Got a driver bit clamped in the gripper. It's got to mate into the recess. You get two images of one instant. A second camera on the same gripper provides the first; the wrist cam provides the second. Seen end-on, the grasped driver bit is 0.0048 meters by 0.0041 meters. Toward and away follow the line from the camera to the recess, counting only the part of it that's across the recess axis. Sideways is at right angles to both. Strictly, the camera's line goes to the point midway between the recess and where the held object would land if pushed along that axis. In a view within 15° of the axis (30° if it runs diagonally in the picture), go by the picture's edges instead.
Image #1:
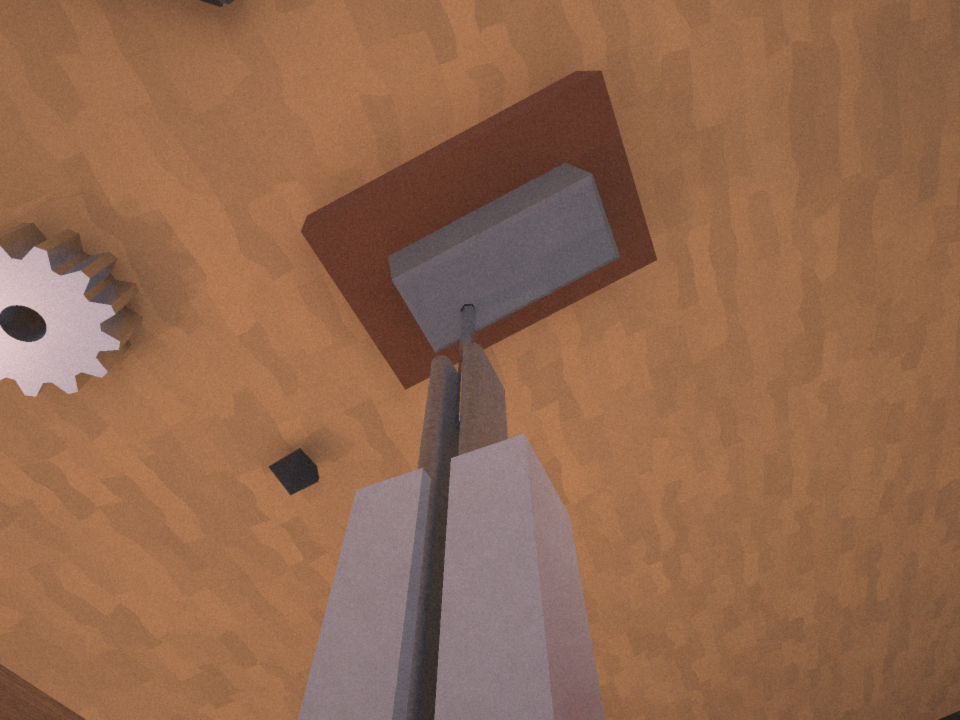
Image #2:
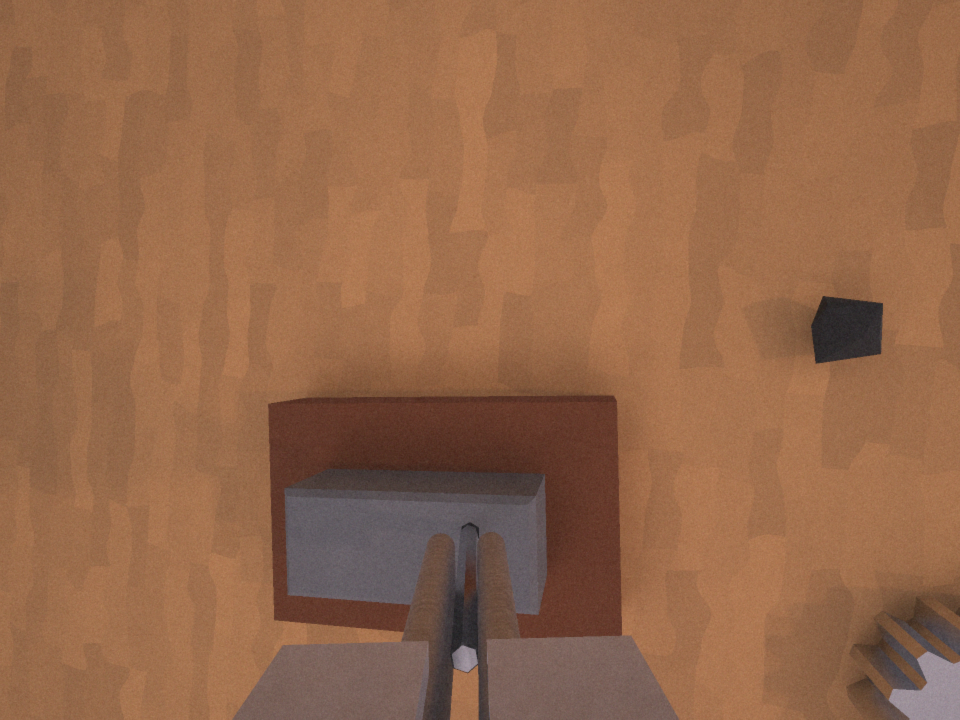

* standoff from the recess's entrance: 0.8 mm
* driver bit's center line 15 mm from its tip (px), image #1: [467, 334]
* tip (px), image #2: [469, 533]

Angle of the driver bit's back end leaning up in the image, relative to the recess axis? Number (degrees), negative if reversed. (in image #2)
1
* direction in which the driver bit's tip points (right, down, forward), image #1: [0.00, -0.56, 0.83]

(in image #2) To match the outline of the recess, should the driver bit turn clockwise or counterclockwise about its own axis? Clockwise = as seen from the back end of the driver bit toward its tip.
clockwise
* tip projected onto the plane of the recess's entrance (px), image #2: [469, 532]
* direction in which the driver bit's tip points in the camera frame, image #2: [-0.01, 0.01, 1.00]
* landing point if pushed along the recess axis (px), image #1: [468, 310]
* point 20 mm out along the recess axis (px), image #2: [449, 562]
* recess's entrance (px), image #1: [468, 310]
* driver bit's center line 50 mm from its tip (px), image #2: [465, 631]
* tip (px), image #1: [468, 310]
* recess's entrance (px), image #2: [470, 532]

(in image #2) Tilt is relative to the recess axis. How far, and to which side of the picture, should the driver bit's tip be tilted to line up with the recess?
13° to the right

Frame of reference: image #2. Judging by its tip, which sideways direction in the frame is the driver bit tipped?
Left
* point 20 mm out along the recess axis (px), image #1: [479, 335]
